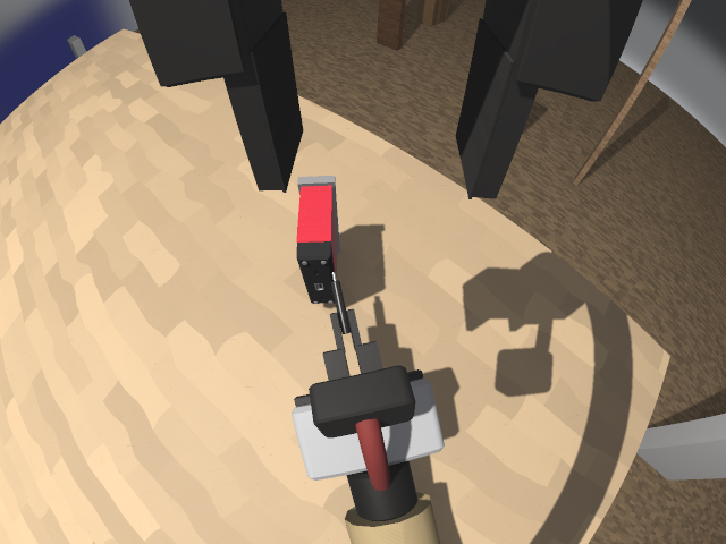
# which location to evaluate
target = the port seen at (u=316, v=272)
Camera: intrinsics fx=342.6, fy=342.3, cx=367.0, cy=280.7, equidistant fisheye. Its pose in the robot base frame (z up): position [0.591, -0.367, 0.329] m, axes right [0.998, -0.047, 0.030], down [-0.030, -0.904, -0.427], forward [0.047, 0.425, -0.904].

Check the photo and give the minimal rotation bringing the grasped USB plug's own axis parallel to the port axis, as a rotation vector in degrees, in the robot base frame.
[-14, 0, -11]

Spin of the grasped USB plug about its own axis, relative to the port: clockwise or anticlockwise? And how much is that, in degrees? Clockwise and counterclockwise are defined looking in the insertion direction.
Unclear from this view: somewhere between 13° clockwise and 37° anticlockwise. I'd look again from closer, or from another side.

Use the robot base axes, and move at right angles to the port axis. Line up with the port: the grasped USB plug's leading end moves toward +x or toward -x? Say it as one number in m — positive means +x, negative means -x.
-0.0138

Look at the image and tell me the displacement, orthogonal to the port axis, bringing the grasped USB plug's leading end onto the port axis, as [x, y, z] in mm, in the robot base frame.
[-13.8, 0.0, -0.3]

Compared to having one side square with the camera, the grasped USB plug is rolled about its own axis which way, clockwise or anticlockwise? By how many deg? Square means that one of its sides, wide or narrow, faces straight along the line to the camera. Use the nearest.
Unclear from this view: probably between 23° clockwise and 27° anticlockwise. I'd look again from closer, or from another side.

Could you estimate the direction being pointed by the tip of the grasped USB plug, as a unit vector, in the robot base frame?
[-0.18, 0.96, 0.23]

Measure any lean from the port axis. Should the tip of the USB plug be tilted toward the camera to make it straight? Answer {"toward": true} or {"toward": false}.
{"toward": false}

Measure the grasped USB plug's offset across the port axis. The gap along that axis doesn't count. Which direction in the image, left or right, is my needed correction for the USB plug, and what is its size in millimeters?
Left, 13.7 mm

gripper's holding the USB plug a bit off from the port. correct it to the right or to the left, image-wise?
to the left

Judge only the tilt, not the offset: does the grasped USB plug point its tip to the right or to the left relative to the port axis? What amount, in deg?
left, 12°

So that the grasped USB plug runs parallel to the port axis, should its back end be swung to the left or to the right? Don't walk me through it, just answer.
left
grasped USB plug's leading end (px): (333, 273)
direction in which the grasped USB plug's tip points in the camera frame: [-0.22, -0.96, 0.19]
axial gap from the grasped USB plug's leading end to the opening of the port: 0.0011 m
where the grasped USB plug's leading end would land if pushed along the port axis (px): (333, 272)
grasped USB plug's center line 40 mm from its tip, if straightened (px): (334, 322)
